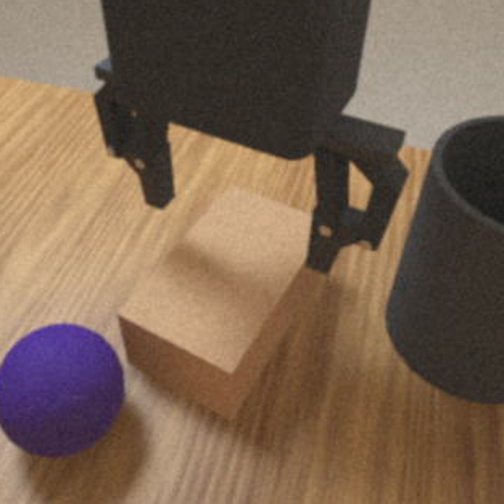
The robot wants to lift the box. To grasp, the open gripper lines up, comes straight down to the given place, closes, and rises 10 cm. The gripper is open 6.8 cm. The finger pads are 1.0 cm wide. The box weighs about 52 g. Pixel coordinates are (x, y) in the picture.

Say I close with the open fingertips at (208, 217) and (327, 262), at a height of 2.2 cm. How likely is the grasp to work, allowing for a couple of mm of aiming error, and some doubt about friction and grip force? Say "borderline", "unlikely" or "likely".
likely
